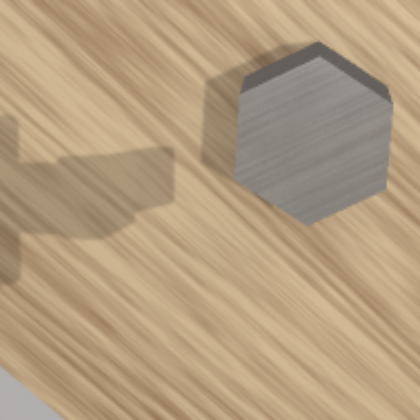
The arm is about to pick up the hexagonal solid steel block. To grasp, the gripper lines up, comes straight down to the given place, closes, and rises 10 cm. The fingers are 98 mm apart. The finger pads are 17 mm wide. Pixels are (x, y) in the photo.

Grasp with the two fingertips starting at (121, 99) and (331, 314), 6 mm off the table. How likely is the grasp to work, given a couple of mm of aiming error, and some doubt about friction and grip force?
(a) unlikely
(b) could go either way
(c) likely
a
